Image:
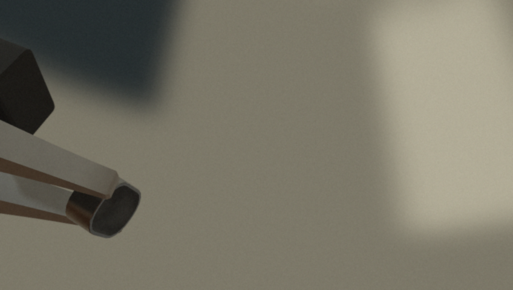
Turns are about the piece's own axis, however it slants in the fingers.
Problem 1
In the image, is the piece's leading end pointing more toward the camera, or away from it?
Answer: Toward
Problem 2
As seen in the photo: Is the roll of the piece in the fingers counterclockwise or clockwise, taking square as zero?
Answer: Counterclockwise
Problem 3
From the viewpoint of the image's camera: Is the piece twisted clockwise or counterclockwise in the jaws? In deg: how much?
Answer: 17° counterclockwise
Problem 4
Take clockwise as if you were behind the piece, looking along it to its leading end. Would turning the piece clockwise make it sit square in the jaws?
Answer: No
